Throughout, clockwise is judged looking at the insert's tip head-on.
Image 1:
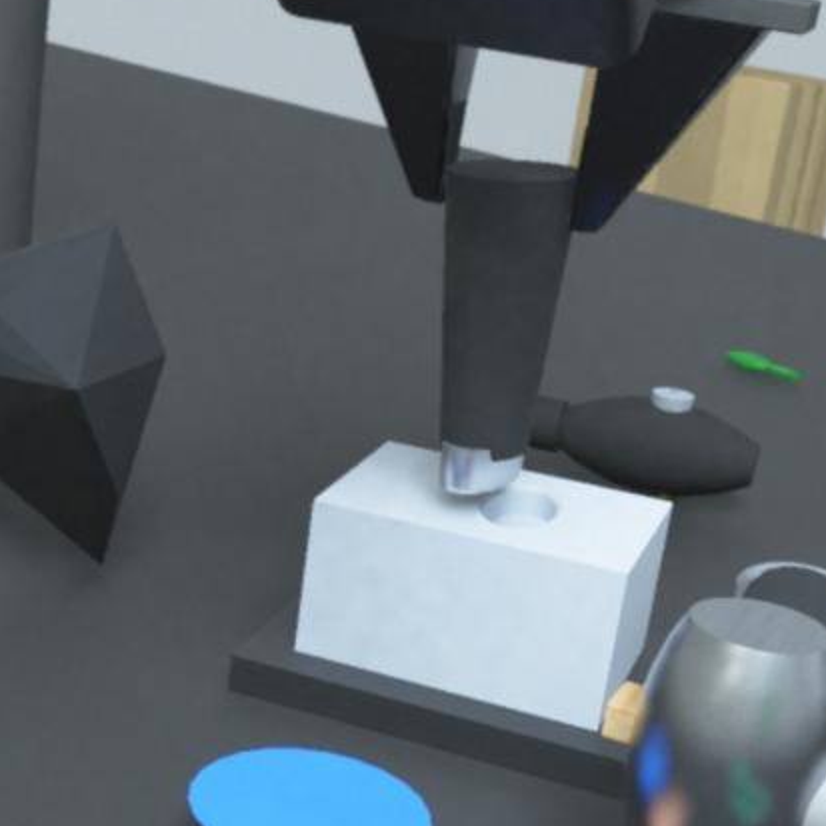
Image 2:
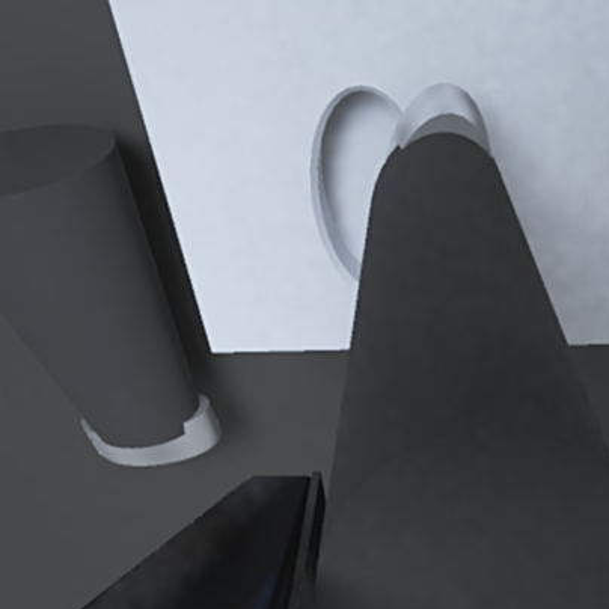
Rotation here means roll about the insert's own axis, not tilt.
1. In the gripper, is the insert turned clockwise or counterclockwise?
counterclockwise

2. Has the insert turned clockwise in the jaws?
no
